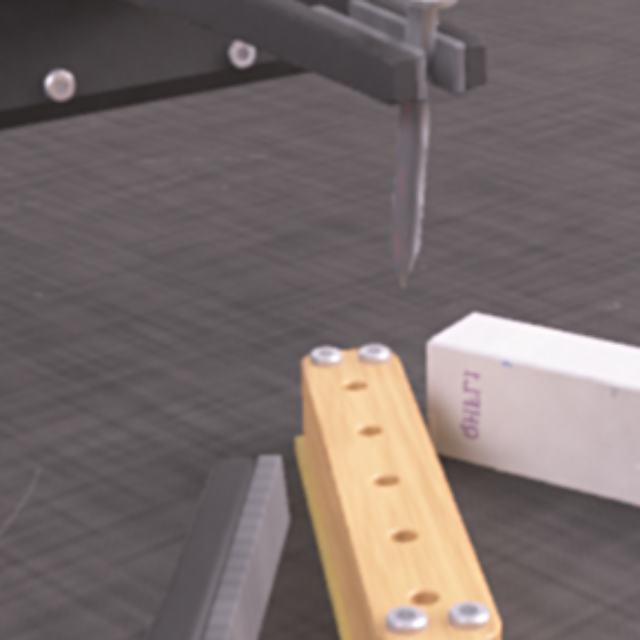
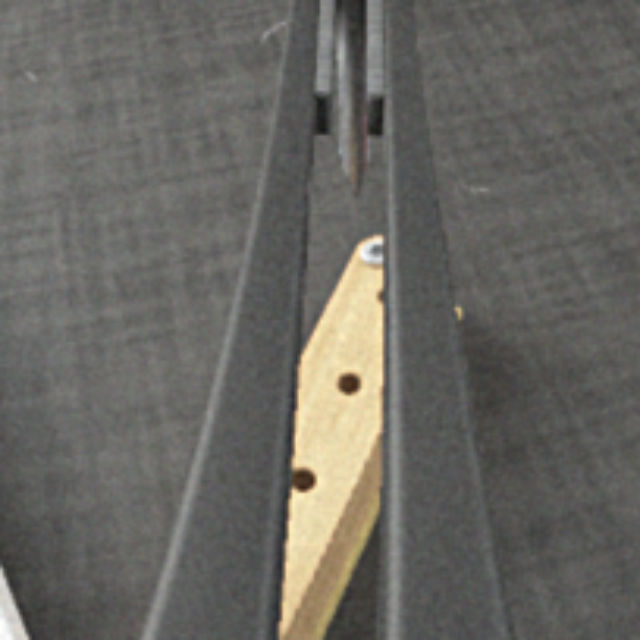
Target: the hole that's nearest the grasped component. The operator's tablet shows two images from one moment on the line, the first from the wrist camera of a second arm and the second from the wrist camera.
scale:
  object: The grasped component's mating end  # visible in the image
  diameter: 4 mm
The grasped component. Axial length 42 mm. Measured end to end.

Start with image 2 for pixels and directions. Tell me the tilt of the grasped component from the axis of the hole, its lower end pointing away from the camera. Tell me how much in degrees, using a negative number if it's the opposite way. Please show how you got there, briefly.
Lower end at (356,195)
30 mm back along its center line: (351,7)
If it were straight, that would be at (348,28)
The difference has a component of 24.0 px away from the camera
At about 4.73 px/mm, that's 24.0 / 4.73 = 5.1 mm
Its top leans asin(5.1 / 30) = 10° that way, so its lower end points towards the camera
So: -10
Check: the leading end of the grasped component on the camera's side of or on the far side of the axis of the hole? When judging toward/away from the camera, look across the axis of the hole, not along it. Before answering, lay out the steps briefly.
Image 2: lower end at (356,195), hole at (349,383)
Image 1: lower end at (401,285), hole at (403,535)
Let g be the gap along the axis, d the offset away from image 2's camera, and s the offset to the right in image 2
s ≈ 2.3 mm
In image 2 it looks 26.6 mm out along the axis: 0.57 g + 0.82 d - 0.01 s = 26.6
In image 1 it looks 35.0 mm out along the axis: 0.89 g - 0.39 d - 0.23 s = 35.0
Solving: g = 41.5 mm, d = 3.6 mm
So: Far side
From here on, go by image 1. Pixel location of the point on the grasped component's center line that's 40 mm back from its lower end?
(422,5)
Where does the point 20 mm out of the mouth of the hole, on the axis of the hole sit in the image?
(402,414)
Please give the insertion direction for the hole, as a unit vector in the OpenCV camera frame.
[-0.01, 0.86, 0.51]
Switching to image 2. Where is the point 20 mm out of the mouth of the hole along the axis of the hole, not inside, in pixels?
(346,309)
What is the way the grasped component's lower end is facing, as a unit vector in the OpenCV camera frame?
[0.08, 0.87, 0.49]
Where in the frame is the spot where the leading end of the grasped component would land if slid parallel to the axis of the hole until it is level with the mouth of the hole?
(362,365)
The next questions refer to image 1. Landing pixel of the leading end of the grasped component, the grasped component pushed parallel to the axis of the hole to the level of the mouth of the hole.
(402,548)
